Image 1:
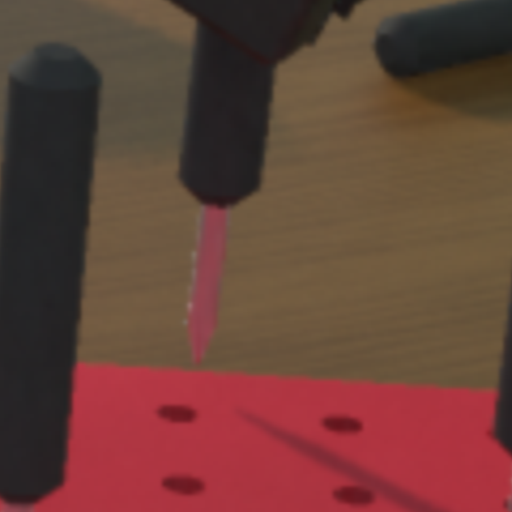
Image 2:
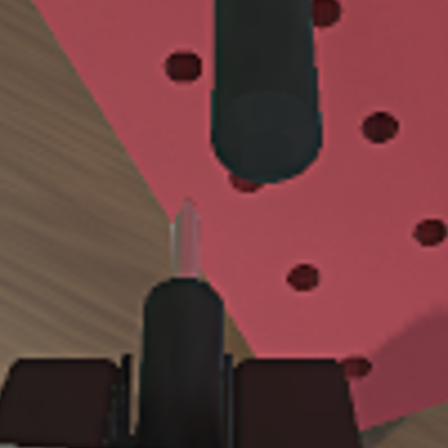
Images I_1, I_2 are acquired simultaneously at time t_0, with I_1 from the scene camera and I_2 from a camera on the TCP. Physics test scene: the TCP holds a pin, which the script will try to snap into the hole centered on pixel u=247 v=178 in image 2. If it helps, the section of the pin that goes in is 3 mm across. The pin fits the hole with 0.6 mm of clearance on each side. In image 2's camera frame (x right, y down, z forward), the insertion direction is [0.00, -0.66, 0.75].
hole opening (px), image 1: (177, 413)
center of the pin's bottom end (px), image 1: (196, 364)
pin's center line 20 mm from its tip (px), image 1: (220, 173)
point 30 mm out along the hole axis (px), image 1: (206, 121)
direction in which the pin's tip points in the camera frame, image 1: [-0.09, 0.89, 0.45]
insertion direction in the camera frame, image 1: [-0.08, 0.90, 0.44]
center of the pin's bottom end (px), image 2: (188, 198)
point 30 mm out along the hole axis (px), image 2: (250, 359)
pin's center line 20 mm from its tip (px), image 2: (183, 313)
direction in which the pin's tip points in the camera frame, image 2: [0.00, -0.64, 0.77]
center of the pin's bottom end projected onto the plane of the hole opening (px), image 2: (188, 185)
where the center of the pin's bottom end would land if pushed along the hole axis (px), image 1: (194, 387)
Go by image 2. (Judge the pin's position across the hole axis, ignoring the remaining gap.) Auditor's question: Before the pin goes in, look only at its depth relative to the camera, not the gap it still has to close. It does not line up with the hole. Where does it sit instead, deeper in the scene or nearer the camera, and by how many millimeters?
Deeper in the scene, 1.1 mm
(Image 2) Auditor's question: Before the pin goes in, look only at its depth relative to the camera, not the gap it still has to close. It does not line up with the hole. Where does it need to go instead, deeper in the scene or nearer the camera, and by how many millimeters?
Nearer the camera, 1.1 mm
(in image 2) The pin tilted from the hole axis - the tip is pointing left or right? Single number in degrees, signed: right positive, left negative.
0
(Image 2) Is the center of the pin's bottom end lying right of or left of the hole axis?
left
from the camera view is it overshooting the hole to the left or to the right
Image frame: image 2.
to the left
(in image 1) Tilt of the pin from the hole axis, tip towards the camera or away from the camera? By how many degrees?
0°
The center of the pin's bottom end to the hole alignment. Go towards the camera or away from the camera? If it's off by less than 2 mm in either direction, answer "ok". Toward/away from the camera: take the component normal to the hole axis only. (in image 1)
towards
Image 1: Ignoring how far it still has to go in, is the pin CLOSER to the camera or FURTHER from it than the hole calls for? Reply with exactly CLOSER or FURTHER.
FURTHER
